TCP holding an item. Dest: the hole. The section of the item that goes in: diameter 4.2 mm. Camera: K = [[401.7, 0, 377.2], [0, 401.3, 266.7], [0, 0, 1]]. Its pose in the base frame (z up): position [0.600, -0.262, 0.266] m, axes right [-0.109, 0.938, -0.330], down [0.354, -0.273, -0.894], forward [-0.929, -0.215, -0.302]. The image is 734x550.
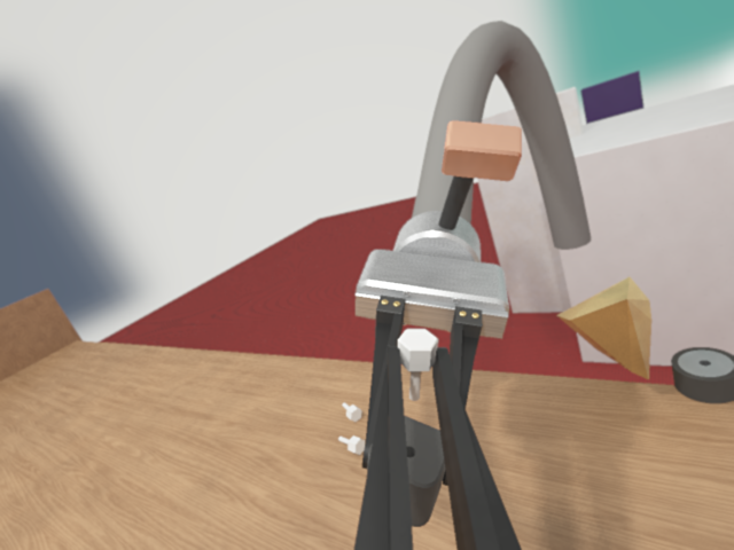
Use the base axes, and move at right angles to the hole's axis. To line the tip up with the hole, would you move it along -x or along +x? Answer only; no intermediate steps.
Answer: +x
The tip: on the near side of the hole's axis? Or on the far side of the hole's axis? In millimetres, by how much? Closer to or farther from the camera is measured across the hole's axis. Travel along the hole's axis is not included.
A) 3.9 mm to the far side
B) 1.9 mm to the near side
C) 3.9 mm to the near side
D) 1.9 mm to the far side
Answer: A
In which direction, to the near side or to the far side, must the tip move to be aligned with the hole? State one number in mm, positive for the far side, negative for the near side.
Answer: -3.9
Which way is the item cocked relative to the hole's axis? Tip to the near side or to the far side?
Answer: near side
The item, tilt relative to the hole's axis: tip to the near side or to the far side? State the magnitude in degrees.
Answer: 4° to the near side
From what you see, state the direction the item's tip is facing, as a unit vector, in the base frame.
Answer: [-0.08, -0.35, -0.93]
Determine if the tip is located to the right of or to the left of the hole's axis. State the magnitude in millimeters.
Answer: 1.5 mm left
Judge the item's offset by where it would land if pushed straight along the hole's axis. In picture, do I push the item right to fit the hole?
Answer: Yes
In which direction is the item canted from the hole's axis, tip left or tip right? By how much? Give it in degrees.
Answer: 4° right
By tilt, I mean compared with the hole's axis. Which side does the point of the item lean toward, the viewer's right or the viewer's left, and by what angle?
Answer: The viewer's right, 4°
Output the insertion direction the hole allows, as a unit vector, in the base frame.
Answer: [-0.15, -0.40, -0.90]
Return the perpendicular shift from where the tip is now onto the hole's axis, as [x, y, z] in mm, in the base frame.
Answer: [3.9, 0.8, -1.0]
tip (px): [414, 397]
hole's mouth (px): [409, 451]
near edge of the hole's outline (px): [408, 457]
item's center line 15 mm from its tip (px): [416, 368]
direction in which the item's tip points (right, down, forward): [-0.01, 0.90, 0.43]
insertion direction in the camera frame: [-0.06, 0.86, 0.50]
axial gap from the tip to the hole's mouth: 28.6 mm
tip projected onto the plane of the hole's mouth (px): [407, 443]
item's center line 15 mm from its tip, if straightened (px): [418, 370]
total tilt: 5°
